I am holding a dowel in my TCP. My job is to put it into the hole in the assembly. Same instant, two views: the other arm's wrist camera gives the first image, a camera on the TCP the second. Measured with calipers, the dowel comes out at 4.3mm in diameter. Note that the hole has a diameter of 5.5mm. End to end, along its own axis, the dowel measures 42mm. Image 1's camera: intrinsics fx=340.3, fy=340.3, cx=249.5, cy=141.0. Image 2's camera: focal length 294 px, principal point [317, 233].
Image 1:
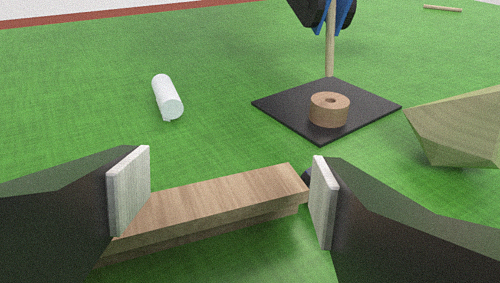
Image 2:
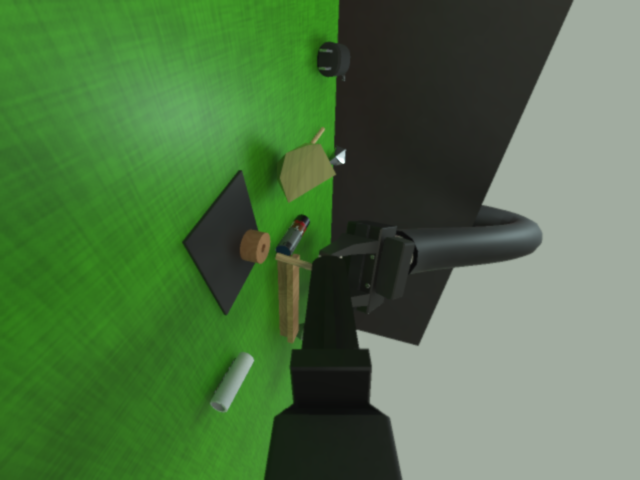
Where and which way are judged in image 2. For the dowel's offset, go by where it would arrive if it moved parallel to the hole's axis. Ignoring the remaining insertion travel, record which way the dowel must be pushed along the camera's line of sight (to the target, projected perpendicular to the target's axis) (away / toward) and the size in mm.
Away, 5.7 mm
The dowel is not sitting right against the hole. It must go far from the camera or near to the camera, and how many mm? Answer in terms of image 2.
Far from the camera, by 5.7 mm.
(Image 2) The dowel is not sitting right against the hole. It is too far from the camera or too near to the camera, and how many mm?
Too near to the camera, by 5.7 mm.
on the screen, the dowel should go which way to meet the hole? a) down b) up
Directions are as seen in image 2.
b
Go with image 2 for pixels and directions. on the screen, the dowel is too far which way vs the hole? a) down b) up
a
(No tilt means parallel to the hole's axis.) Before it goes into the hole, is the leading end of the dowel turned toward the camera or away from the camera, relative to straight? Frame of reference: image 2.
toward
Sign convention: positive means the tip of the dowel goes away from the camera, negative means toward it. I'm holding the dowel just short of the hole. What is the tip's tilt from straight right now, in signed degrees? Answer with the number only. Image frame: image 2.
-14
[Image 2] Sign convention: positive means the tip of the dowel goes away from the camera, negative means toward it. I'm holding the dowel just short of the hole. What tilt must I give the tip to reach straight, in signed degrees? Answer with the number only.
14
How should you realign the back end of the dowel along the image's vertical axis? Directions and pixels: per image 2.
Tilt it up
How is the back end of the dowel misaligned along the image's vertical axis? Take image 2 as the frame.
Tilted down
